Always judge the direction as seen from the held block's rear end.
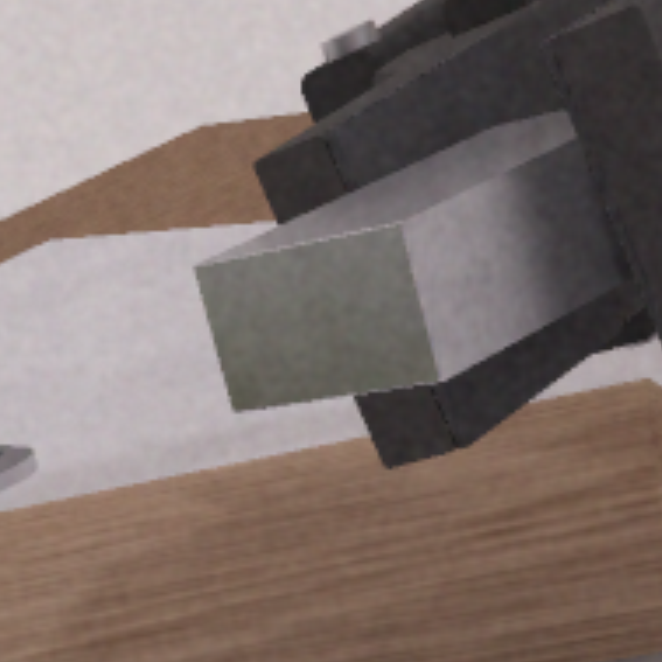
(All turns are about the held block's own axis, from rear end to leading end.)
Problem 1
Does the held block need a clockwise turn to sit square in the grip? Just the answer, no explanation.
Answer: yes
